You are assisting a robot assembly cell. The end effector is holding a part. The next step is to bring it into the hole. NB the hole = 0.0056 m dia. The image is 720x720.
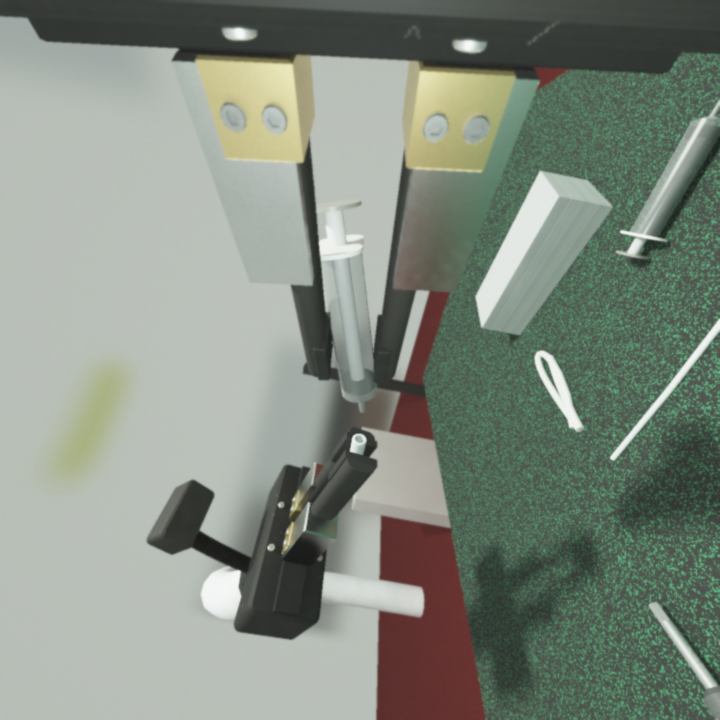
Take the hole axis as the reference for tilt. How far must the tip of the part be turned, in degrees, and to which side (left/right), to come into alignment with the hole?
15 degrees, left
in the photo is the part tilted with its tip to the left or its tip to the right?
right
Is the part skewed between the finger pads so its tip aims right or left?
Right
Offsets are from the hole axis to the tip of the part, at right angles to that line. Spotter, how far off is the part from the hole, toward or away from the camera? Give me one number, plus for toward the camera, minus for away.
-2.0 mm
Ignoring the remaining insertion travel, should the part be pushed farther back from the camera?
No.
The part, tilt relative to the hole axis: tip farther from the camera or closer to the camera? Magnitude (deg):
Closer, 4 degrees
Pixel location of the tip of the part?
(362, 410)
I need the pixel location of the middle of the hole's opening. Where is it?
(359, 439)
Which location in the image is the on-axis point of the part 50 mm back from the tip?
(350, 330)
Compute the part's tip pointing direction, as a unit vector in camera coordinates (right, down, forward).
[0.12, 0.85, 0.52]
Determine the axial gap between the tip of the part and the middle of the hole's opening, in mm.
22.0 mm
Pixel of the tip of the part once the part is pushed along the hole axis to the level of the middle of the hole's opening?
(357, 435)
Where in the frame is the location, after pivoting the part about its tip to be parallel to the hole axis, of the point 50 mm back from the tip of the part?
(377, 336)
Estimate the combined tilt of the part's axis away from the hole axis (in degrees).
16 degrees
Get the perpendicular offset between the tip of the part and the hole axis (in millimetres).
2.5 mm
